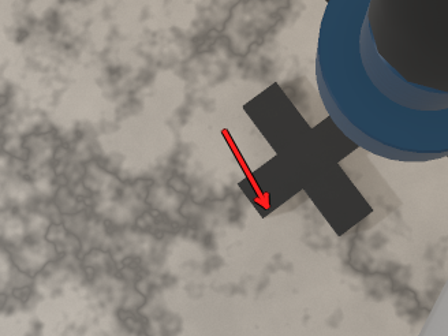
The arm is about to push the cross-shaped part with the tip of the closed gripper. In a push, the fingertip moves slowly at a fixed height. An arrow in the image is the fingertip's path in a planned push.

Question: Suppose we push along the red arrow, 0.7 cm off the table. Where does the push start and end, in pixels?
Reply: From (224, 131) to (266, 206)

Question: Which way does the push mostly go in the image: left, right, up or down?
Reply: down

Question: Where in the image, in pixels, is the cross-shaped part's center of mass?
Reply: (307, 159)

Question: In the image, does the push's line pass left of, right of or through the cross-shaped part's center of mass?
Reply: Left of it

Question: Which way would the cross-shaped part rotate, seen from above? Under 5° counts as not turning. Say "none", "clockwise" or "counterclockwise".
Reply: counterclockwise
